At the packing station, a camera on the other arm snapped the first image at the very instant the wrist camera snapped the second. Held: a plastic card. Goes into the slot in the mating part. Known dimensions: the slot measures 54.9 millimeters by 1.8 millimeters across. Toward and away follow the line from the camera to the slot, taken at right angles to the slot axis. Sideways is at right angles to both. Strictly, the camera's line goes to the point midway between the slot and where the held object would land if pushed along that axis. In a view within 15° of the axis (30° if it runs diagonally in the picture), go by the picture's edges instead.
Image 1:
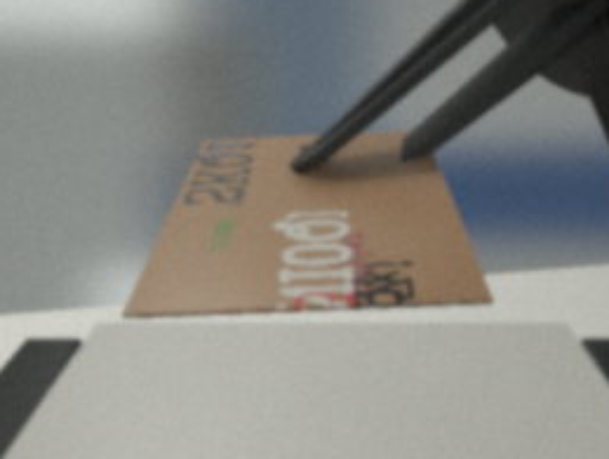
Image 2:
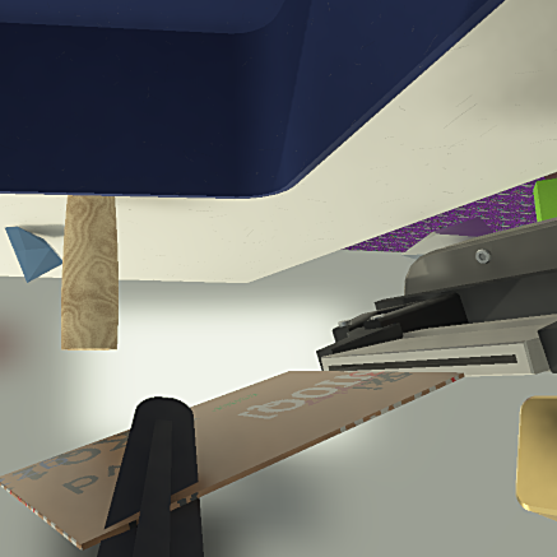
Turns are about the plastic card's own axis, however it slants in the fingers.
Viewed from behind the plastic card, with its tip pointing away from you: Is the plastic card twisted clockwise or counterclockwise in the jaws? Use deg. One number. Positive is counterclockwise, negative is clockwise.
30.1
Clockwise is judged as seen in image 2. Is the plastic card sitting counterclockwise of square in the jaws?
yes
